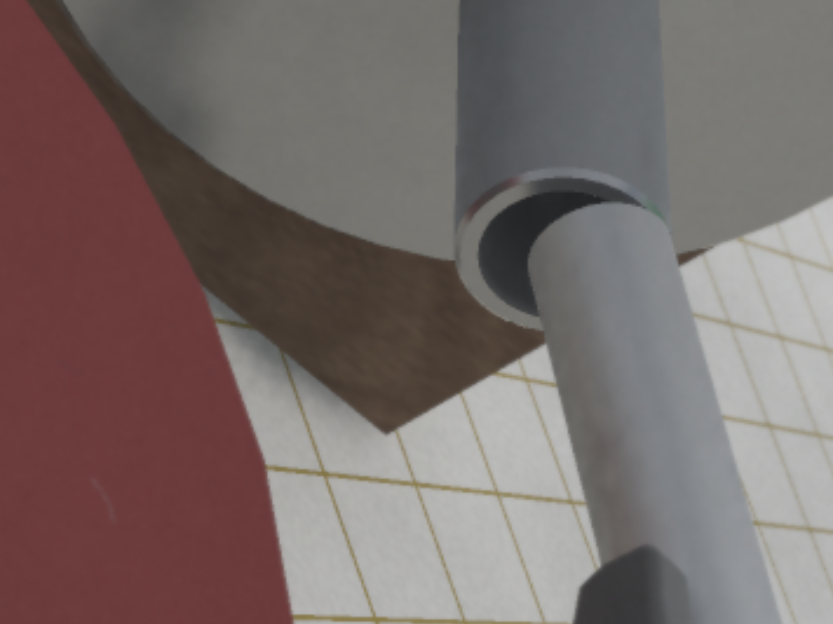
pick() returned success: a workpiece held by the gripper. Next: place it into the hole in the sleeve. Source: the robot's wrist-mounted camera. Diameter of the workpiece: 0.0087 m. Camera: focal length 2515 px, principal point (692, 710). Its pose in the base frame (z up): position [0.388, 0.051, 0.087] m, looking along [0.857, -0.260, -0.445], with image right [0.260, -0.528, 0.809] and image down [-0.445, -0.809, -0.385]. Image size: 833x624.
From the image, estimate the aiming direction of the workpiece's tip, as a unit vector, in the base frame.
[0.75, 0.65, -0.08]
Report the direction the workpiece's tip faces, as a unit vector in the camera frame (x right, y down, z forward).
[-0.22, -0.83, 0.51]
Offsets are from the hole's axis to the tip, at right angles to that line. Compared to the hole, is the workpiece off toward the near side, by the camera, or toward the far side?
Toward the near side, 2.3 mm.
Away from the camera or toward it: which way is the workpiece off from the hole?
toward
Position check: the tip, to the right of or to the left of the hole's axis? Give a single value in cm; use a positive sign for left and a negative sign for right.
-0.21
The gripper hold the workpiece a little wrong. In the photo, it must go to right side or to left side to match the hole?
Left side
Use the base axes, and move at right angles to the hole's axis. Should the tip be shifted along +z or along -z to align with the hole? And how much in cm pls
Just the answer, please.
0.30 cm -z
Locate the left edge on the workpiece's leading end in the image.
(534, 259)
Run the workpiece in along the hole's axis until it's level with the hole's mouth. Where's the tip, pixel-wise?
(597, 228)
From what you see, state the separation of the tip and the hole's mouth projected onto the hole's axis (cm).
0.19
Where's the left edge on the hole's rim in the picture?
(477, 258)
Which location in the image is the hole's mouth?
(563, 257)
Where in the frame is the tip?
(598, 249)
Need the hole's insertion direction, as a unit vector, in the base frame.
[0.86, 0.51, 0.00]
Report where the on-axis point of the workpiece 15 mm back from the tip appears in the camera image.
(650, 445)
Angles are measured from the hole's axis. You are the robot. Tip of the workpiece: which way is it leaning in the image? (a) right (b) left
b
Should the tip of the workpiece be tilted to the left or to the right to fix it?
The tip should be tilted to the right.
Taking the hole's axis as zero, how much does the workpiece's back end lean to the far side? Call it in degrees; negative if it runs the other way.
6
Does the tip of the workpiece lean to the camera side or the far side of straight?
It leans to the camera side, by 6°.
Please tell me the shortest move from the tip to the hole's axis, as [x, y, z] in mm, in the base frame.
[0.3, -0.5, -3.0]
